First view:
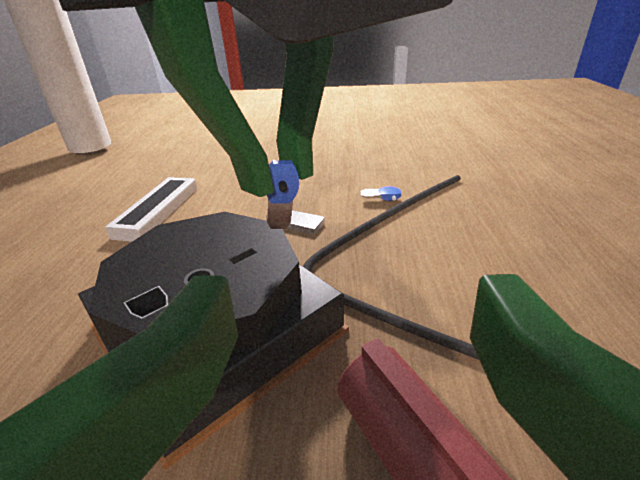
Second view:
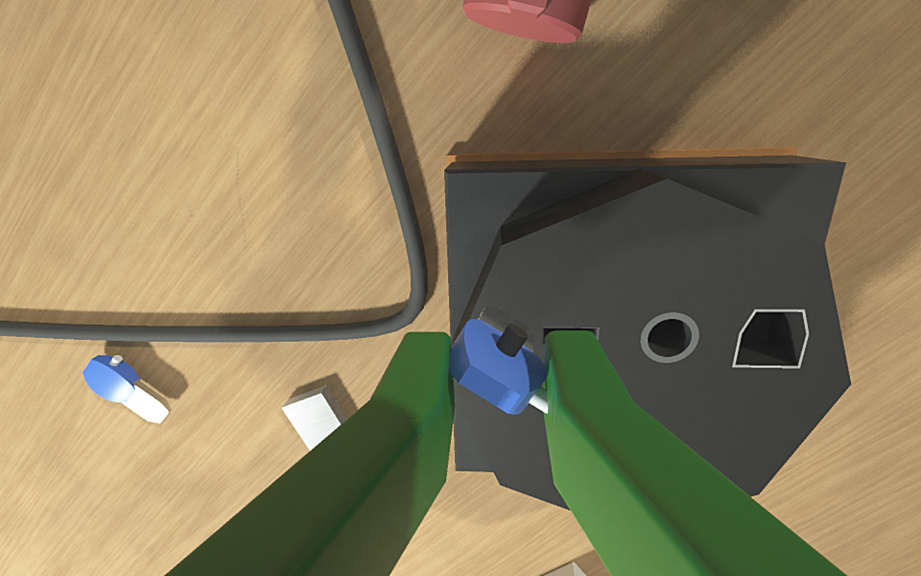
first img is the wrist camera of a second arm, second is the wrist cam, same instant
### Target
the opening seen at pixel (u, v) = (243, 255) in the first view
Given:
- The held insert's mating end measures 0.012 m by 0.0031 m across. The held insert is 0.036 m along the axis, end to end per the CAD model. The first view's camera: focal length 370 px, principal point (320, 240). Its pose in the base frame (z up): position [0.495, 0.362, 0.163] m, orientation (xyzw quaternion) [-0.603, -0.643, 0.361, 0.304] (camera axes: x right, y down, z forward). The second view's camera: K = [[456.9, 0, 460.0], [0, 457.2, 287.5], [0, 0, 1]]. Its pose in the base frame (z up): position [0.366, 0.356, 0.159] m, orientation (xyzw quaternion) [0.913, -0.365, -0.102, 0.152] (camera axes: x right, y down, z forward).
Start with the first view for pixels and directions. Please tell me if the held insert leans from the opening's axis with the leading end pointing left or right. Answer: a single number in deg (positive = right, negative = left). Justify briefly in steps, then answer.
Leading end at (278, 228)
30 mm back along its center line: (282, 174)
If it were straight, that would be at (271, 172)
The difference has a component of 10.0 px right
At about 2.18 px/mm, that's 10.0 / 2.18 = 4.6 mm
Its tail end leans asin(4.6 / 30) = 9° that way, so its leading end points left
Answer: -9
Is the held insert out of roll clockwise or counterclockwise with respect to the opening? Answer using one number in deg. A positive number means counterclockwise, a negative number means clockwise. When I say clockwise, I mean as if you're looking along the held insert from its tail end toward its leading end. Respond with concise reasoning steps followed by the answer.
Across its leading end, its midline runs from (270, 228) to (285, 227)
Matched to the opening, that would run from (272, 230) to (284, 225)
So it's rolled about 30° clockwise
Answer: -30
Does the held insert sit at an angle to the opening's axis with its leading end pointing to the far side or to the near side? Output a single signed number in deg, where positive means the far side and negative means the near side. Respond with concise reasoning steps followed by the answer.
If it were straight, the held insert would be seen about 59° from end-on
It's seen about 56° from end-on
Its tail end leans 59 - 56 = 3° to the near side, so its leading end points to the far side
Answer: 3
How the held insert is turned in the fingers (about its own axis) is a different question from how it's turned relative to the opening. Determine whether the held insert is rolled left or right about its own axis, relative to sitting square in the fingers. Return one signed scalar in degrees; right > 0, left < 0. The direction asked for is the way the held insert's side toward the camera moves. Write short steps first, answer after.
Across its leading end, its midline runs from (270, 228) to (285, 227)
Square in the fingers, that would run from (272, 230) to (284, 225)
So it's rolled about 32° left
Answer: -32
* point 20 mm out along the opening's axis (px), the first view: (236, 223)
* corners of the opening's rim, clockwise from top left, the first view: (229, 259), (251, 248), (256, 252), (234, 263)
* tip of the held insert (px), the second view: (508, 319)
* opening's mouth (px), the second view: (569, 337)
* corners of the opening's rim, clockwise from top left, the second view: (543, 328), (597, 329), (596, 345), (543, 344)
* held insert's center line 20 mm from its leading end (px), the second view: (499, 351)
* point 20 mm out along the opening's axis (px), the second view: (583, 378)
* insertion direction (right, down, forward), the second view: [0.07, -0.35, 0.93]
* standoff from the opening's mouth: 14.8 mm
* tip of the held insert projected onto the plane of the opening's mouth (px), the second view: (506, 295)
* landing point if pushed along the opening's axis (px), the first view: (281, 251)
